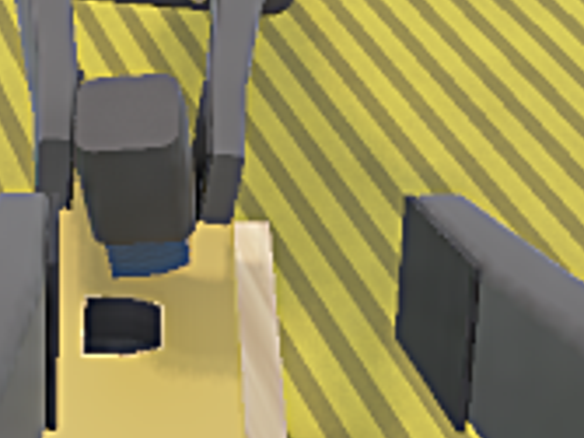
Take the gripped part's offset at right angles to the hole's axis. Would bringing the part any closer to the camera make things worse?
No
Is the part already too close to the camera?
No
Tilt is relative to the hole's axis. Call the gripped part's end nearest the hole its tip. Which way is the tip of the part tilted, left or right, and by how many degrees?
Right, 6.9 degrees
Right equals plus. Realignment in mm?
-5.6 mm
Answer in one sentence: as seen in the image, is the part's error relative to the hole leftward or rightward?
Its error is rightward.
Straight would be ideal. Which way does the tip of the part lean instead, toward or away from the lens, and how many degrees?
Away from the lens, 7.2°
